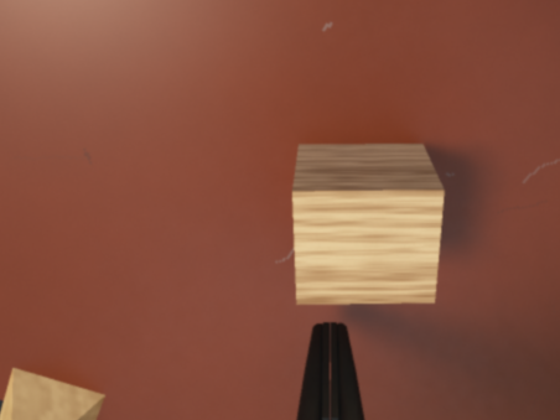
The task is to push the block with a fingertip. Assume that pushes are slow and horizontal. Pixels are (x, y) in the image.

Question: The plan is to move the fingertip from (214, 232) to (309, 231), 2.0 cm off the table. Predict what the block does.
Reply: It slides along with almost no turn.
